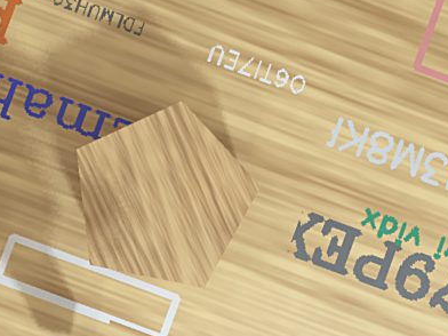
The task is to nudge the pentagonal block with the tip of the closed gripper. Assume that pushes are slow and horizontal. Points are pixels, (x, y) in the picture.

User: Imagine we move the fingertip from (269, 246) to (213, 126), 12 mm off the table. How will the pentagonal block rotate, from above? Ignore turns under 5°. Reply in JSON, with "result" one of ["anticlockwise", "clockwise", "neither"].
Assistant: {"result": "anticlockwise"}
